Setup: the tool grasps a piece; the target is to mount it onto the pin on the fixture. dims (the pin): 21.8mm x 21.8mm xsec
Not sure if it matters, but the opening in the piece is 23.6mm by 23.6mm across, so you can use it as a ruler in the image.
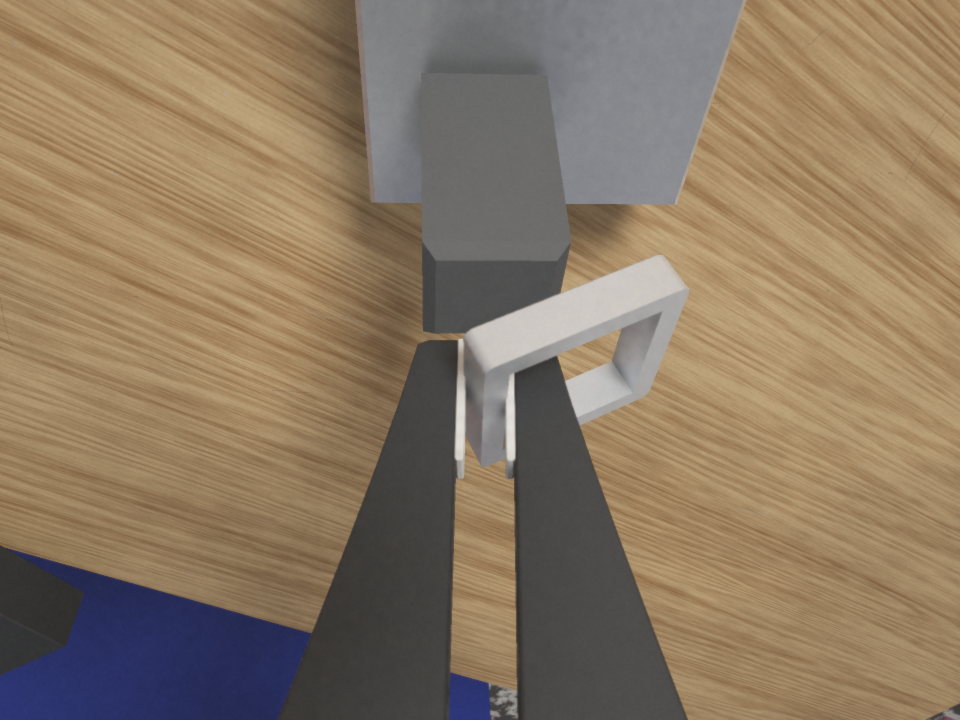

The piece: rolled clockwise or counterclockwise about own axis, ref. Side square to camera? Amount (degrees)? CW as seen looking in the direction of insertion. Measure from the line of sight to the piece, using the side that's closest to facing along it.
21 degrees clockwise
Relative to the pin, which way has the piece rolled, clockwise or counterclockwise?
counterclockwise
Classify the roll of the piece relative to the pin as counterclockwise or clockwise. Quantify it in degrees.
3 degrees counterclockwise
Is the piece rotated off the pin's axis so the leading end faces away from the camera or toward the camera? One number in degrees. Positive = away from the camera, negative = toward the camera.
-7
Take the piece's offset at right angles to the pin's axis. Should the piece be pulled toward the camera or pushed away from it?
pulled
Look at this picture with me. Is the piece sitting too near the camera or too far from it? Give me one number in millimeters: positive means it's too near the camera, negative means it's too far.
-2 mm
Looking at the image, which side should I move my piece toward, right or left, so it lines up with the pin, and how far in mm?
Left, 9 mm
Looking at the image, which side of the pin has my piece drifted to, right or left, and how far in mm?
Right, 9 mm
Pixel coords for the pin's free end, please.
(492, 299)
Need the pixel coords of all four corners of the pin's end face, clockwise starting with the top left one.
(435, 260), (557, 260), (543, 333), (435, 333)
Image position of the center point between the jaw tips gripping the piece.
(485, 349)
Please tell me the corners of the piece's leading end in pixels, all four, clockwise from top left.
(462, 331), (665, 250), (627, 364), (462, 435)
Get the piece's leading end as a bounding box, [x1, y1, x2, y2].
[462, 250, 665, 435]
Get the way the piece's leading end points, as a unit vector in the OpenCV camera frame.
[-0.44, -0.78, 0.45]
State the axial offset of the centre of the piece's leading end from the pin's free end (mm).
9
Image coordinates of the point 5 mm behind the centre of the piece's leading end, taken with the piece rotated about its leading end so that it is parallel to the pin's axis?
(559, 377)
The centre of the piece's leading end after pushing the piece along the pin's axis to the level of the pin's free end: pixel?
(550, 302)
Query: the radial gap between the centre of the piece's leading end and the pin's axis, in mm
9
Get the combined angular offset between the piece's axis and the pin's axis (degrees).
24
